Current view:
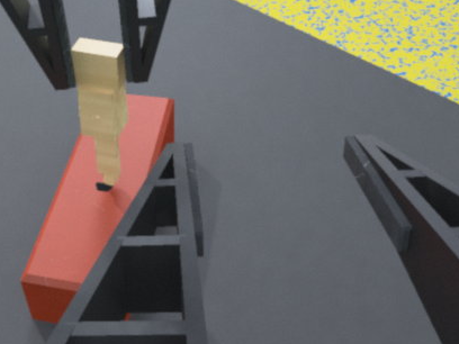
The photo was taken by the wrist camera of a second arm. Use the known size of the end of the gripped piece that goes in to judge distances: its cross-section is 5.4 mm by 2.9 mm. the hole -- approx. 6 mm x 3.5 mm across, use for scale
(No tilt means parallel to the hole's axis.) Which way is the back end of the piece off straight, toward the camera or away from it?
Away from the camera, by 2°.

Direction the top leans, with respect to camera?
Away from the camera.

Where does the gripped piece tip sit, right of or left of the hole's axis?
right

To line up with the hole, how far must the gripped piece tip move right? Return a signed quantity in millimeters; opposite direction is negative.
-2.4

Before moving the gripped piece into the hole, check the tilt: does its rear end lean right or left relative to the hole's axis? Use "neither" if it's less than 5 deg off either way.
neither

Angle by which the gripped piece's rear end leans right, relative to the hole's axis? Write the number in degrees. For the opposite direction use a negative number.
1

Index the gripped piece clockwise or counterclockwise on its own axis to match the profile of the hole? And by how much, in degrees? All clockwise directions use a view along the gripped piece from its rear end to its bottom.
counterclockwise, 7 deg
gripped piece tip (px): [110, 182]
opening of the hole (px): [103, 187]
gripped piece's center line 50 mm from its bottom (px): [98, 59]
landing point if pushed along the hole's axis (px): [110, 185]
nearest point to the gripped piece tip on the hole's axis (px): [103, 183]
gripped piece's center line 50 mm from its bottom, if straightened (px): [96, 64]
